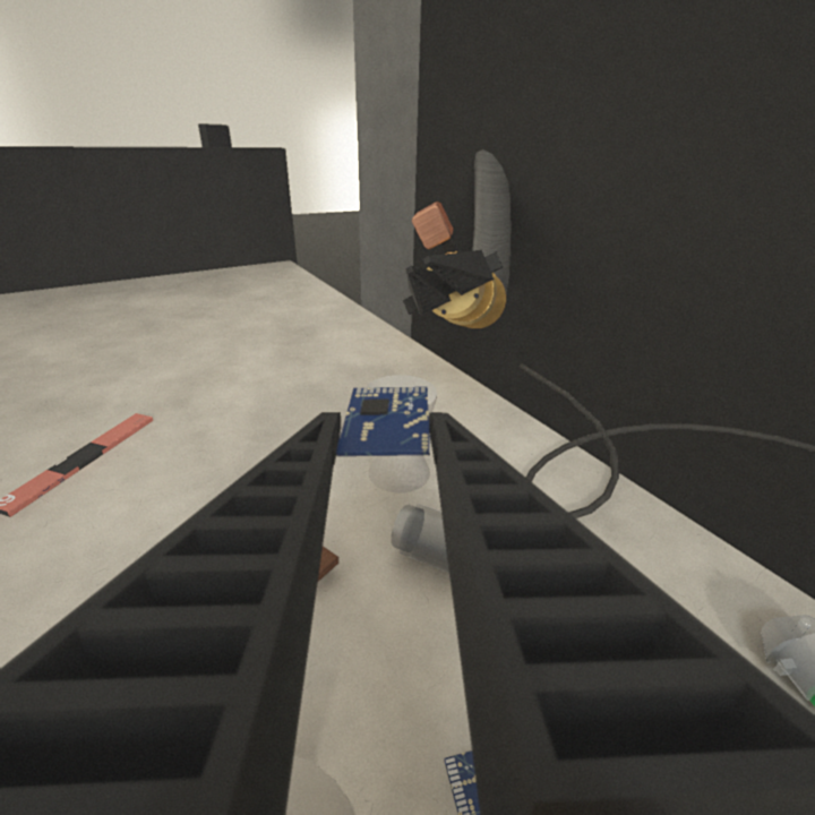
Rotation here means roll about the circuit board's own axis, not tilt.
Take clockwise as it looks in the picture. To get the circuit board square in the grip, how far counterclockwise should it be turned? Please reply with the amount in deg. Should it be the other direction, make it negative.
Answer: -3
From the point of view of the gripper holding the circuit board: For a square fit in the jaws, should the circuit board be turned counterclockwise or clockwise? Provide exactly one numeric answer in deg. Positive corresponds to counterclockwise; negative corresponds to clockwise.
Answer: -3
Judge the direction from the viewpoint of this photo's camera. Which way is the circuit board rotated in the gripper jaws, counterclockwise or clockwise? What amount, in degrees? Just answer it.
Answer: Counterclockwise, 3°
